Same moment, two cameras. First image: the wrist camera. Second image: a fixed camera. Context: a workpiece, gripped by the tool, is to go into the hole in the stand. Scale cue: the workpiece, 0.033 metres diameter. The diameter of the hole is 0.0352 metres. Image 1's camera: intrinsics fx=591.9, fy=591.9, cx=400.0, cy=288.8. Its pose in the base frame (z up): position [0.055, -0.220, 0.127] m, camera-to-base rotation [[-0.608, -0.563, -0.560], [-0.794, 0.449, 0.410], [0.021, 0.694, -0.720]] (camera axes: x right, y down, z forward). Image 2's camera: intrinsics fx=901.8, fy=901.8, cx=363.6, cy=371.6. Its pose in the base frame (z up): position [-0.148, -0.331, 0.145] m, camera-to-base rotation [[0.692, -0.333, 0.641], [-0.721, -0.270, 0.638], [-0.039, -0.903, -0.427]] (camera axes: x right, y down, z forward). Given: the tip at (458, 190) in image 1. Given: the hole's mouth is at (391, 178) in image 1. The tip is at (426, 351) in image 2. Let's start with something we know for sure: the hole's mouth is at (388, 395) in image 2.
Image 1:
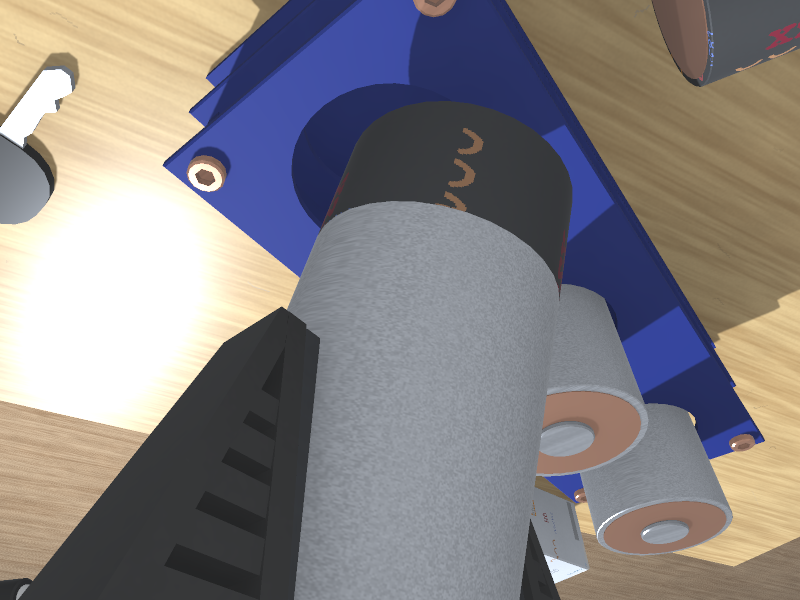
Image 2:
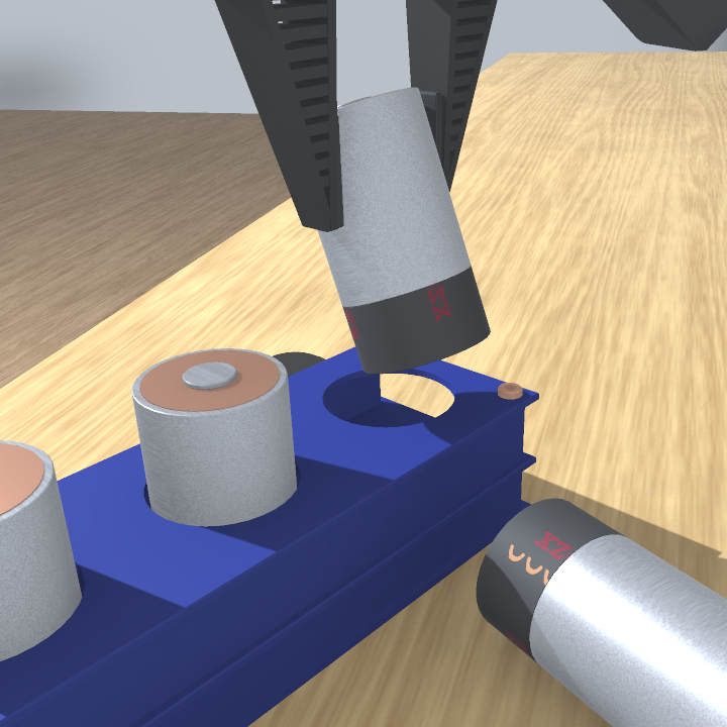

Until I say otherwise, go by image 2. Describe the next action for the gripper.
Tilt the workpiece's rear end 16° right and 13° towards the camera, pivoting on its tip. Shift the workpiece 10 mm left and 8 mm away from the camera. Then push it straight in.
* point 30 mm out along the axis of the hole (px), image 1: (393, 296)
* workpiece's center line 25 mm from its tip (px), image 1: (419, 334)
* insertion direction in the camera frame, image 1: [-0.02, -0.69, 0.72]
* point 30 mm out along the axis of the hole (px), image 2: (385, 288)
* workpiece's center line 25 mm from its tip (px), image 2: (396, 255)
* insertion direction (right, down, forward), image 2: [0.04, 0.90, 0.43]
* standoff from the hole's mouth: 16 mm
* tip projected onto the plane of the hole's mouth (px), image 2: (427, 408)
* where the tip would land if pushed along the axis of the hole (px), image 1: (449, 135)
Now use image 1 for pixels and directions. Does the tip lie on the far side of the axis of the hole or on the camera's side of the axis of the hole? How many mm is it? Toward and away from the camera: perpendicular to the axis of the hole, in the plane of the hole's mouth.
7 mm to the camera's side
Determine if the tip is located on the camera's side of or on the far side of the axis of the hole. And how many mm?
7 mm to the camera's side
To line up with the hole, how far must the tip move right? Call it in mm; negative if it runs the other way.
-11
